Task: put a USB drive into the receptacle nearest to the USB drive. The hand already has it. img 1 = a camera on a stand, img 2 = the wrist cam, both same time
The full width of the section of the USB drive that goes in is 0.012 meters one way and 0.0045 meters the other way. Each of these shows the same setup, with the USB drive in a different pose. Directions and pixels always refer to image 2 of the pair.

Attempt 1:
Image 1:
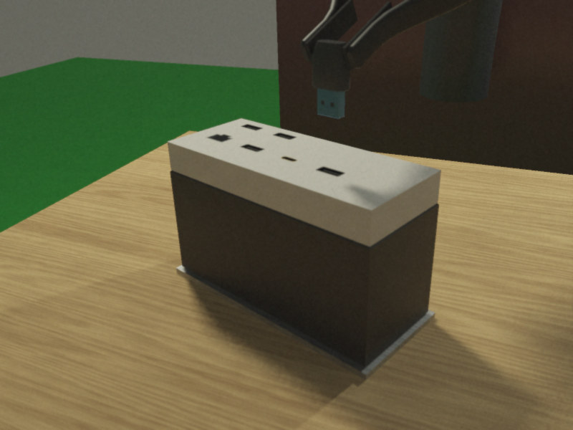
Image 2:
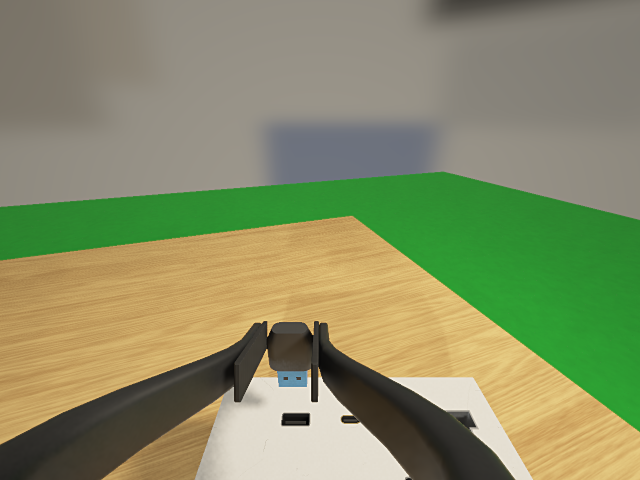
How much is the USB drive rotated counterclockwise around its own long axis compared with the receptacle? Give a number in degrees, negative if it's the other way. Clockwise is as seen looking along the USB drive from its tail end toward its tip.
0.0
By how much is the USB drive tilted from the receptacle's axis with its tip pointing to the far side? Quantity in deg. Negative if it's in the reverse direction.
0.0
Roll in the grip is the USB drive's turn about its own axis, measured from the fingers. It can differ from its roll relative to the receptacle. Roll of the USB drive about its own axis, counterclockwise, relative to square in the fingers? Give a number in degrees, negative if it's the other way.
0.0
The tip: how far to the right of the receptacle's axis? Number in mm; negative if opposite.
0.0
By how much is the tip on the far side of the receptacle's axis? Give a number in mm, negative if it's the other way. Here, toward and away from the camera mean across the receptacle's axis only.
0.0
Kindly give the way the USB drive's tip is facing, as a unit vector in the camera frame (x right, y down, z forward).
[0.00, 0.90, 0.43]

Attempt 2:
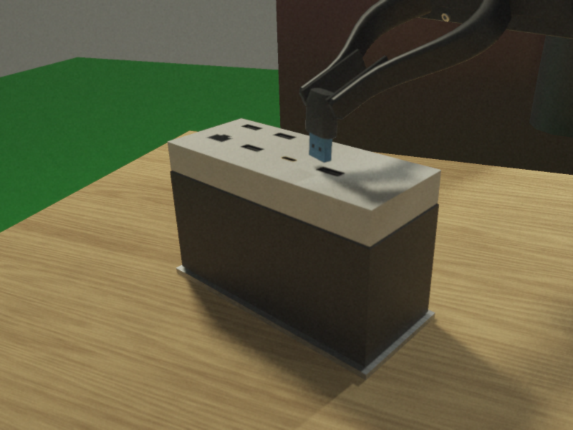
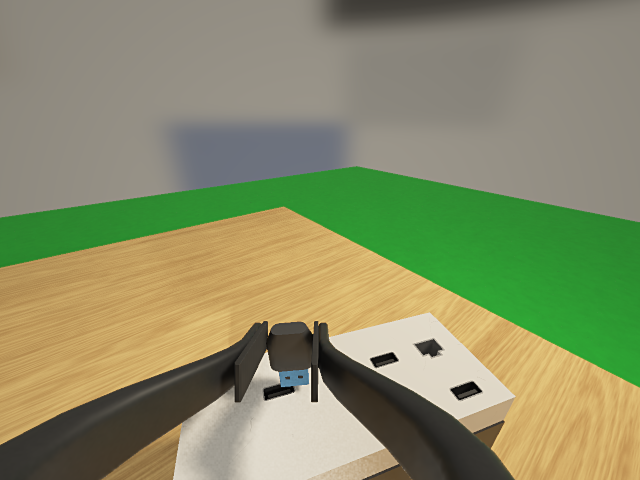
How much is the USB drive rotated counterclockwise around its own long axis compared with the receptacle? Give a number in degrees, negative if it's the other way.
-13.4
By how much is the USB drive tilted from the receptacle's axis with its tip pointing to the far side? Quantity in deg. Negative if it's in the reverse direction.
1.1
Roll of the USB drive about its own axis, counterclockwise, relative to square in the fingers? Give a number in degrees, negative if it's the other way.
4.2
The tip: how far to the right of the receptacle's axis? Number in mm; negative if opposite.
7.2
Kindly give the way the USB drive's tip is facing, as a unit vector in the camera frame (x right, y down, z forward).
[0.03, 0.89, 0.46]

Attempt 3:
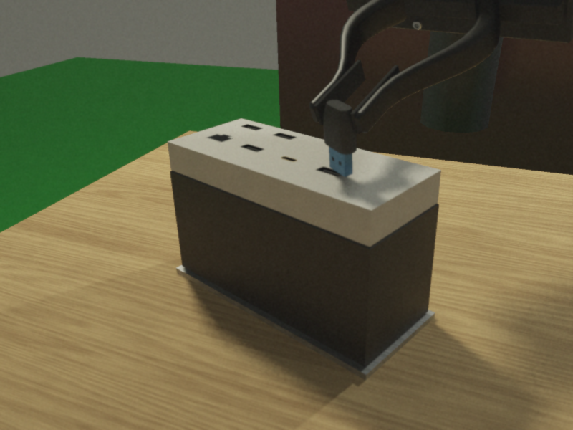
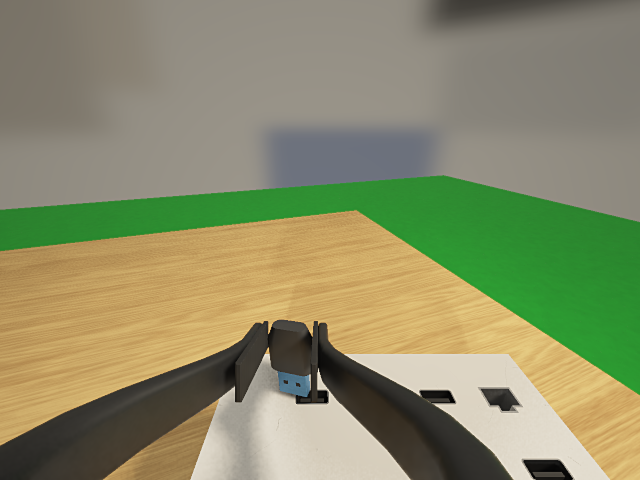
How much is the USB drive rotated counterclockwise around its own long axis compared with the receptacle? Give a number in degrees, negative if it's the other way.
-16.7
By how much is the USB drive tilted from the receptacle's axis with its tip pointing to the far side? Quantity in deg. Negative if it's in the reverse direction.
-7.7
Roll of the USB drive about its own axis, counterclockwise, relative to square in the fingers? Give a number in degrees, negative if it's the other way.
-16.9
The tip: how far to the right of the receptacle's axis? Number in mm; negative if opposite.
-7.0
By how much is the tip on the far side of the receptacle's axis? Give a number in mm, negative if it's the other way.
1.9
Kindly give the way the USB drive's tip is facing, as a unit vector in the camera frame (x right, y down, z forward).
[0.04, 0.95, 0.30]

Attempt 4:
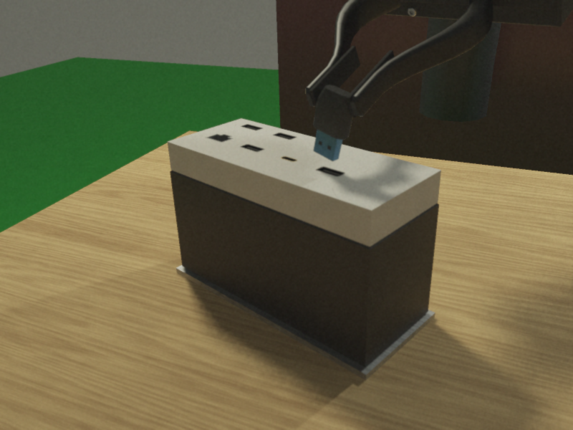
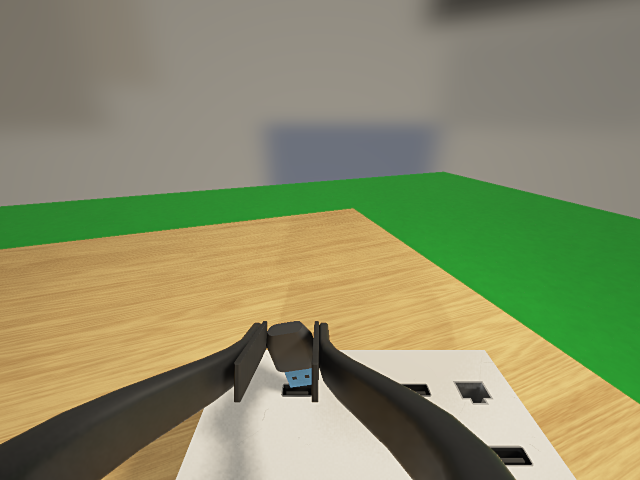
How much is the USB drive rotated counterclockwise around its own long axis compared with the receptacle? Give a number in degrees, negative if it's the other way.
0.0
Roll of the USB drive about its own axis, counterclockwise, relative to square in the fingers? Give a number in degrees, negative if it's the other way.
0.1
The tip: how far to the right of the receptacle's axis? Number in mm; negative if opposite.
3.2
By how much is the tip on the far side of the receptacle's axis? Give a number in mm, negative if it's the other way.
-1.1
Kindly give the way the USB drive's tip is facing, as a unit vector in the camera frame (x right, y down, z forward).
[0.21, 0.88, 0.44]
